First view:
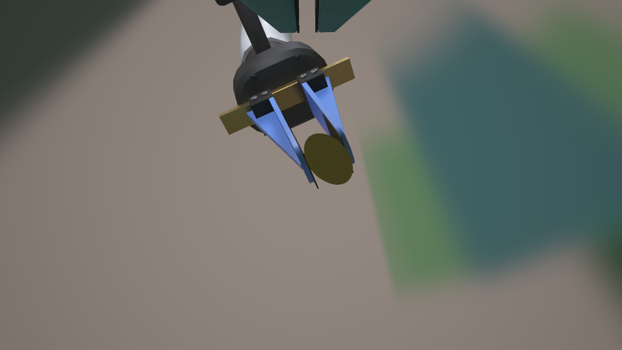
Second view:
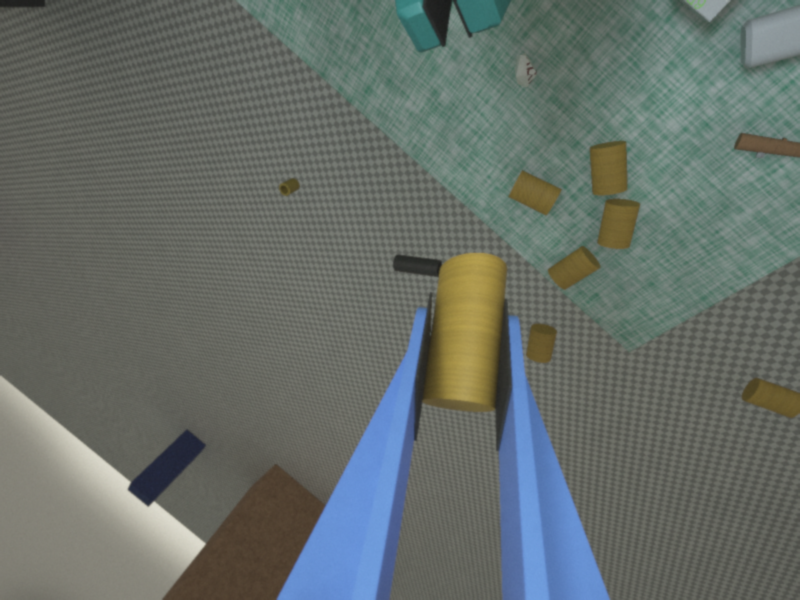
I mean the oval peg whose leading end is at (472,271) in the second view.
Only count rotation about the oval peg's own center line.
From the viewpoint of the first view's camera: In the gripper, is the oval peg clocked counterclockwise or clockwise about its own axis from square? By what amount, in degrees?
17 degrees counterclockwise

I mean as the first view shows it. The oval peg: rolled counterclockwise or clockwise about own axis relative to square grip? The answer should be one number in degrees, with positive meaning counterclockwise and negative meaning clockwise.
17

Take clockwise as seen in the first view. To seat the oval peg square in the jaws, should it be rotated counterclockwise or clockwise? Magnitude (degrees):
17 degrees clockwise

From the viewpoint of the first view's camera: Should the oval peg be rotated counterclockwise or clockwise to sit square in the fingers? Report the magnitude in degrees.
17 degrees clockwise
